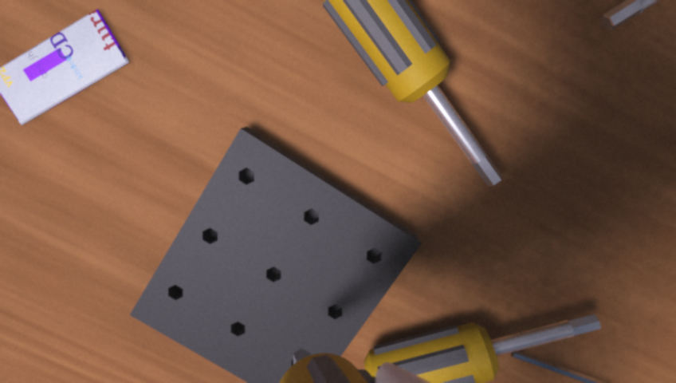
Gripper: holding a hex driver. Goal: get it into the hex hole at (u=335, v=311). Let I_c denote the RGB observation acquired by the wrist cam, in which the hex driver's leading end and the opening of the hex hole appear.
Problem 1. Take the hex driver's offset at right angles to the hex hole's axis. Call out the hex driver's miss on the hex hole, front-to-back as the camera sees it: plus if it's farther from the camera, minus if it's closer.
+2.4 mm
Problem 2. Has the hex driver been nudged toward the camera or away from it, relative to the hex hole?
Away from it
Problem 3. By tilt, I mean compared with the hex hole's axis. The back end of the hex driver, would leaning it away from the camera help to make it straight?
Yes
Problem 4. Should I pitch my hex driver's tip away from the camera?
No.
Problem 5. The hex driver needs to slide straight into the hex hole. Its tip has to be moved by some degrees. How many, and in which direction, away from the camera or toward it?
20 degrees, toward the camera.
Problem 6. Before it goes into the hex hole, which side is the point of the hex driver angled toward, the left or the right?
It's angled toward the left.
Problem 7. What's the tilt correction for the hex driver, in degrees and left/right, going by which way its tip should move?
9° right
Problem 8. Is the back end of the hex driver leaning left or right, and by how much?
Right, 9°
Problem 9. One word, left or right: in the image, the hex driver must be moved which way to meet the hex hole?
right
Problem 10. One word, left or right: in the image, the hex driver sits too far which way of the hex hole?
left
